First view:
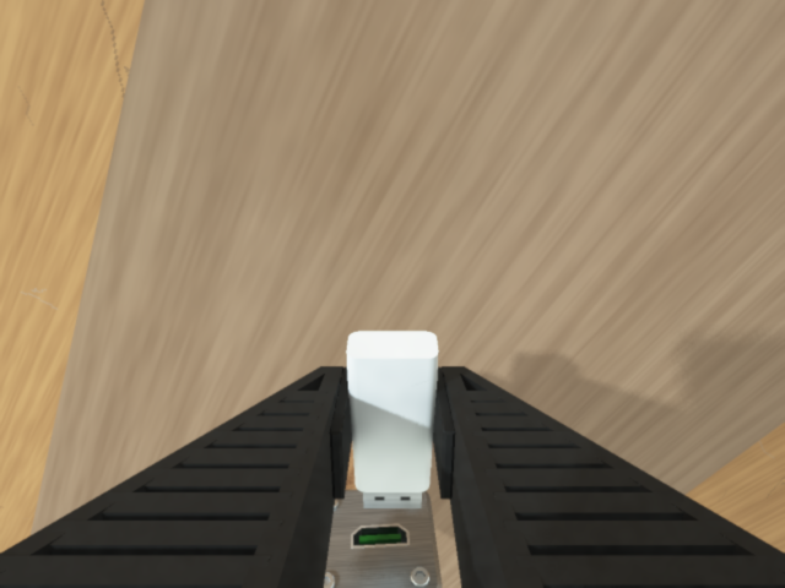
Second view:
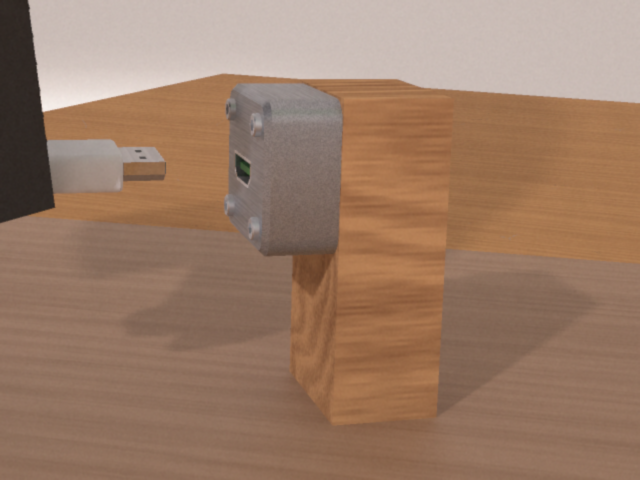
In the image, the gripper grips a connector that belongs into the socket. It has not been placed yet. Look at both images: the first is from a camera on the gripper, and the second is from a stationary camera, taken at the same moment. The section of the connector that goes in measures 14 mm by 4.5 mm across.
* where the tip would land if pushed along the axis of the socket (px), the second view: [239, 163]
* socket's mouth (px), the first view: [380, 535]
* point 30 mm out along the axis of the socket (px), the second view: [100, 172]
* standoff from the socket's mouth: 17 mm
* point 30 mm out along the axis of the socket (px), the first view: [378, 465]
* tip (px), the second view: [160, 164]
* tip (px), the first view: [392, 500]
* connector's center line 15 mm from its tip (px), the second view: [88, 165]

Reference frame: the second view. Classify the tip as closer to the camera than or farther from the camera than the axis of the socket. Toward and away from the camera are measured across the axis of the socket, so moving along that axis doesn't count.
farther

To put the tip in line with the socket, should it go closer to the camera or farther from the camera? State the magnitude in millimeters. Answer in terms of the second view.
3 mm closer
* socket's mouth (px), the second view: [242, 169]
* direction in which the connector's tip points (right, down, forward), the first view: [0.00, 0.83, 0.55]
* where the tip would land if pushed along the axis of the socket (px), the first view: [392, 537]
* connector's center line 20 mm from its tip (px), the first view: [392, 447]

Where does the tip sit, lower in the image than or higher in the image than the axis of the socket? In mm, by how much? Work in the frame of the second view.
1 mm higher

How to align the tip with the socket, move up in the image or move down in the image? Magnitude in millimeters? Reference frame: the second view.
1 mm down
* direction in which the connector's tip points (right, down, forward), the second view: [0.96, -0.03, 0.28]
